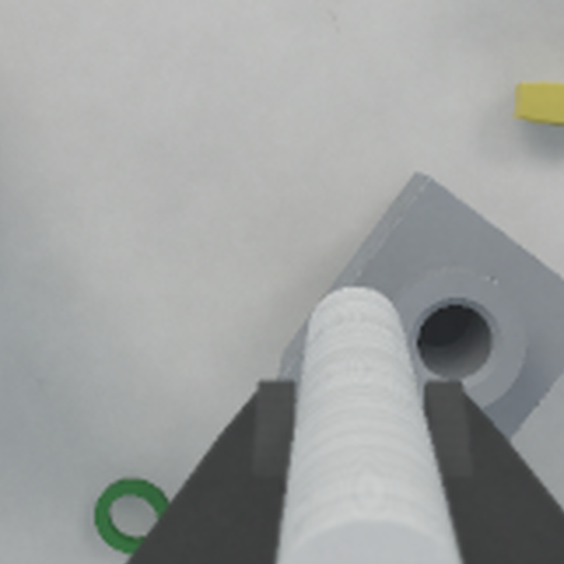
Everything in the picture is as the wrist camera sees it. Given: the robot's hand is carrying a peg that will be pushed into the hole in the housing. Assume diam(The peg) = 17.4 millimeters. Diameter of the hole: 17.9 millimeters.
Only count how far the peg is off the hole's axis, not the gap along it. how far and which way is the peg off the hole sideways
24.5 mm left
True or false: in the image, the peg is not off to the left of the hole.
False
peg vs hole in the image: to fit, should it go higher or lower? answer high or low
low
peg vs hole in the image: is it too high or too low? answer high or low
high
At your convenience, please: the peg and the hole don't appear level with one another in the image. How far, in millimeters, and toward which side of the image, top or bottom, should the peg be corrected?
Toward the bottom, 11.3 mm
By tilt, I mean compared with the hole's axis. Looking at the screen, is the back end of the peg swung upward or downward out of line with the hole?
downward
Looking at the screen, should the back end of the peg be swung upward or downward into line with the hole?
upward
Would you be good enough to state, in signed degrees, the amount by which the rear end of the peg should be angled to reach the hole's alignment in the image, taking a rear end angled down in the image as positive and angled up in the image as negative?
-3°
